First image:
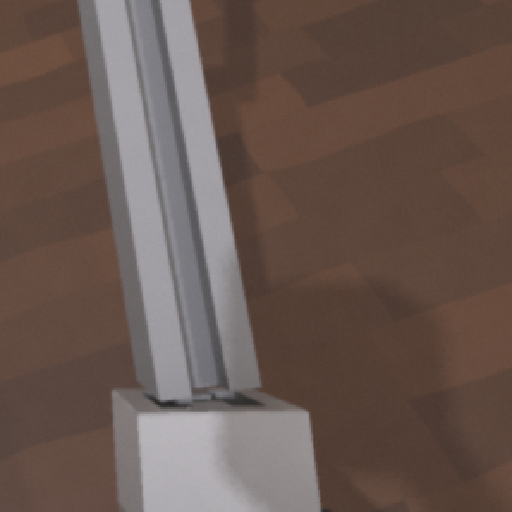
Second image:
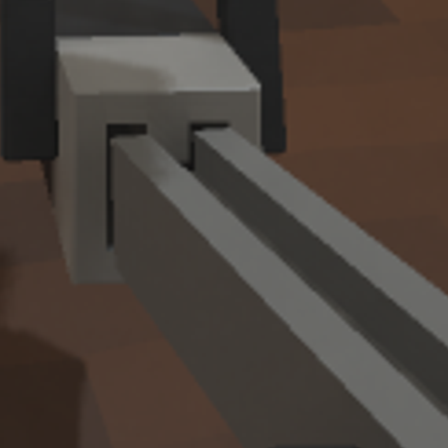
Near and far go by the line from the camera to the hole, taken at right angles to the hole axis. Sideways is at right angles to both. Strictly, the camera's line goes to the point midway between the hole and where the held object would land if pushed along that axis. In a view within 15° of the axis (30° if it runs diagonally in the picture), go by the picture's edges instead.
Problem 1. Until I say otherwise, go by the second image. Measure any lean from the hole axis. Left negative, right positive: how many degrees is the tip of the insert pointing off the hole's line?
-7°
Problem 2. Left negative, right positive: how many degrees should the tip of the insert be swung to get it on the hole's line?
7°
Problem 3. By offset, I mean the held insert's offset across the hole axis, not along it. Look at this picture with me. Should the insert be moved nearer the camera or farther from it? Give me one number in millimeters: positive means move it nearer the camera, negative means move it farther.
+1 mm
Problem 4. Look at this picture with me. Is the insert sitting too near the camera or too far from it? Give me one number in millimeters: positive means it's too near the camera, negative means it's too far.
-1 mm
